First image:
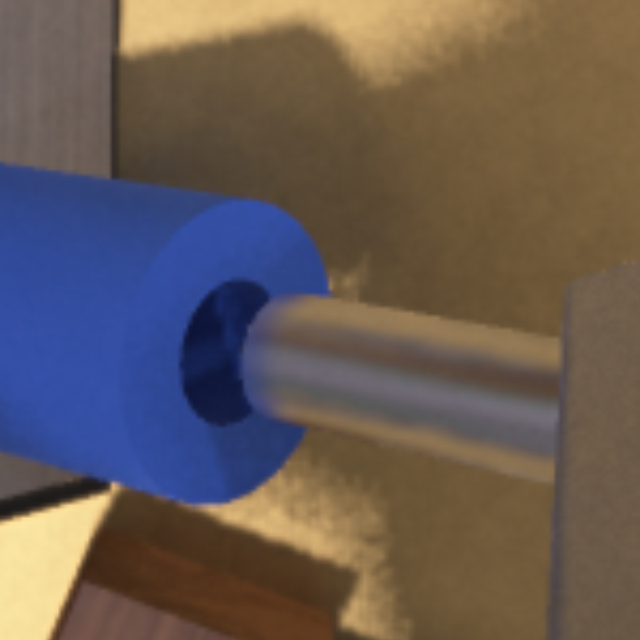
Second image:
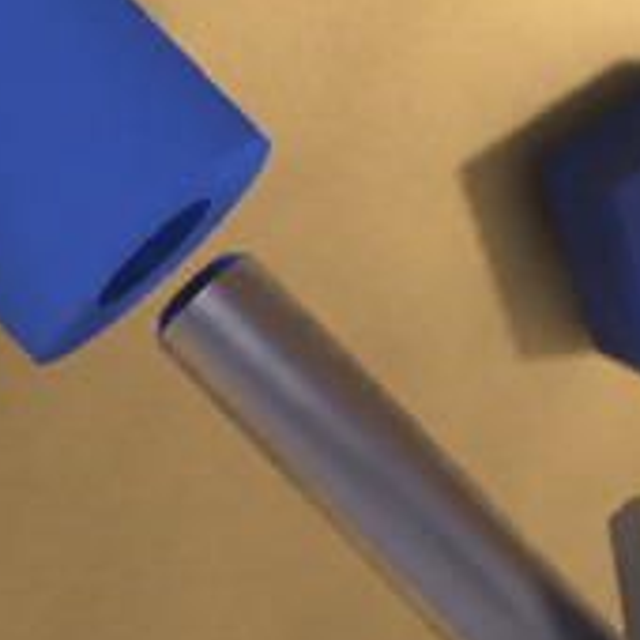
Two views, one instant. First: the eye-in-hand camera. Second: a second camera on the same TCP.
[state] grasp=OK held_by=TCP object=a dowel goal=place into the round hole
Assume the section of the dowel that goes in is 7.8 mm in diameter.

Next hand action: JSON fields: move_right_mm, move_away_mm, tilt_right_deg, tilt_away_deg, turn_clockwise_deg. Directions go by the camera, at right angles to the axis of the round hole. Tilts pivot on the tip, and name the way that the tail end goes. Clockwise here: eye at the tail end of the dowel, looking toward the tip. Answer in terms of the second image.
{"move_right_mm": -0.3, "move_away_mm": -0.5, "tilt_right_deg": 0, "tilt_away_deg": 0, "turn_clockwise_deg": 0}
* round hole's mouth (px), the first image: [232, 352]
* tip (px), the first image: [272, 353]
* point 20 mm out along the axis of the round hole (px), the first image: [495, 407]
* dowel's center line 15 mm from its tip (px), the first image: [470, 393]
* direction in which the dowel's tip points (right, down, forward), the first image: [-0.79, -0.07, 0.61]
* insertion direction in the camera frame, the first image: [-0.79, -0.07, 0.61]
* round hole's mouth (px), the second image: [154, 253]
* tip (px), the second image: [193, 287]
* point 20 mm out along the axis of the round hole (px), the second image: [391, 501]
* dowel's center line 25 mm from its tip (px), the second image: [491, 596]
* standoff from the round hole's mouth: 3.0 mm
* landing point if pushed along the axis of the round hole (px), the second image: [158, 251]
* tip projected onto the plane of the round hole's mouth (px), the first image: [237, 345]
